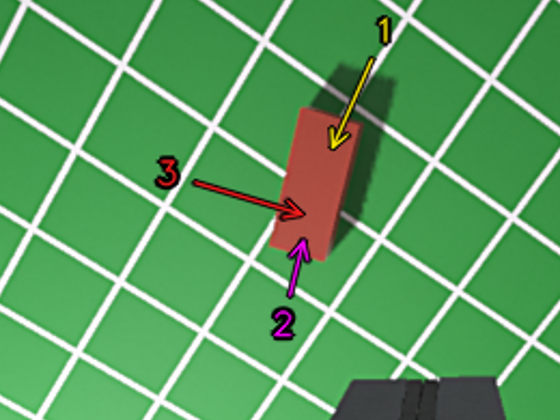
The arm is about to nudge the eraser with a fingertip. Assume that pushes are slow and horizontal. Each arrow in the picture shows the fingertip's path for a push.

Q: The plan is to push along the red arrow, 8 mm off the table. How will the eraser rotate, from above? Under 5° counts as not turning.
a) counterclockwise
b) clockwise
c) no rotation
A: a
